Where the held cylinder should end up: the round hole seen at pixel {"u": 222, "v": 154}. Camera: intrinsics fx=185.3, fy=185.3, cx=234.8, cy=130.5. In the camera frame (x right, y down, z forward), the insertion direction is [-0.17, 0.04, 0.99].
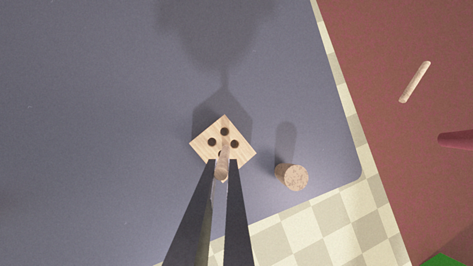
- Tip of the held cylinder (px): [226, 148]
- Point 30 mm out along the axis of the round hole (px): [226, 157]
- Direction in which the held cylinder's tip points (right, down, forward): [0.00, -0.13, 0.99]
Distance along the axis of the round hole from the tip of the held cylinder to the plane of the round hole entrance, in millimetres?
Hard to tell when looking along the axis: probably 0 to 10 mm. A look from the side would settle it.
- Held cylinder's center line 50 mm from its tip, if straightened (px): [234, 153]
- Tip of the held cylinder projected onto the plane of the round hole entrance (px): [225, 148]
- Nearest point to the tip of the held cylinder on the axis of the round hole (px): [222, 154]
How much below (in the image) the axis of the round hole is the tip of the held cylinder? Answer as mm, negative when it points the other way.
-5
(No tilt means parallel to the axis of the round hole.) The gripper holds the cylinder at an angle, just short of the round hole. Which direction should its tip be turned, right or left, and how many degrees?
Left, 9 degrees
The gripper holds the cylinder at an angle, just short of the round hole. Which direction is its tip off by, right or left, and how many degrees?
Right, 9 degrees
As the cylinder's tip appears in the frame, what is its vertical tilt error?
Tip tilted up
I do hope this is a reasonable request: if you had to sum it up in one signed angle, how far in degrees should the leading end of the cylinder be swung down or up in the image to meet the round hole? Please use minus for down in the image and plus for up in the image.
-10°
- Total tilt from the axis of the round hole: 13°
